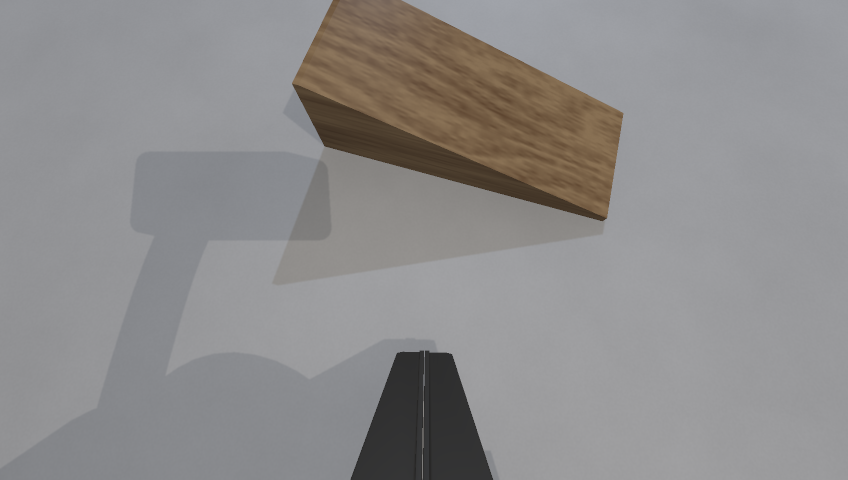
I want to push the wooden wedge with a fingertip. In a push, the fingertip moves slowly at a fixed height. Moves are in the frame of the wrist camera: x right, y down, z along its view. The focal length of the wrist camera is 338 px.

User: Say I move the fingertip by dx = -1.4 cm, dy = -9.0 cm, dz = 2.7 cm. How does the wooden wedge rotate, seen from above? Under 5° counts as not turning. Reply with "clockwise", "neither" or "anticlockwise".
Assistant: clockwise

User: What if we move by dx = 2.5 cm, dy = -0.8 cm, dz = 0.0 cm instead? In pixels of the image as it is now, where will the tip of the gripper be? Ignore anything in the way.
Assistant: (510, 332)
